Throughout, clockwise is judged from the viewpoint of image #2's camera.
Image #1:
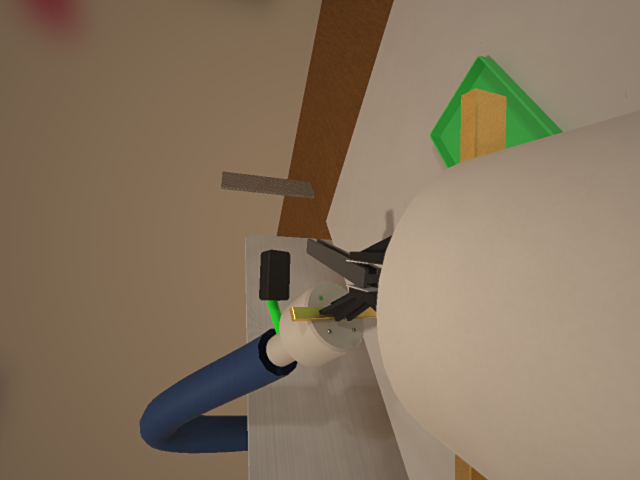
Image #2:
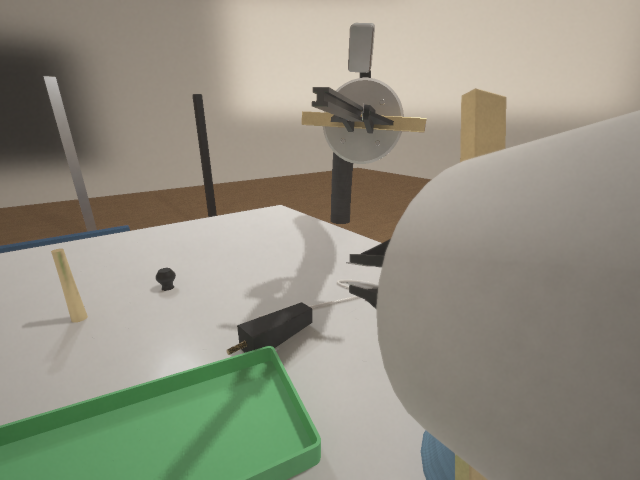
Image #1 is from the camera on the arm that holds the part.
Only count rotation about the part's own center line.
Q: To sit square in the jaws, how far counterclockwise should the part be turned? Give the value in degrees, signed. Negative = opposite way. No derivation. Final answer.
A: 0

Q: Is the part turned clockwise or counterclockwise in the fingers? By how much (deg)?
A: 0 degrees
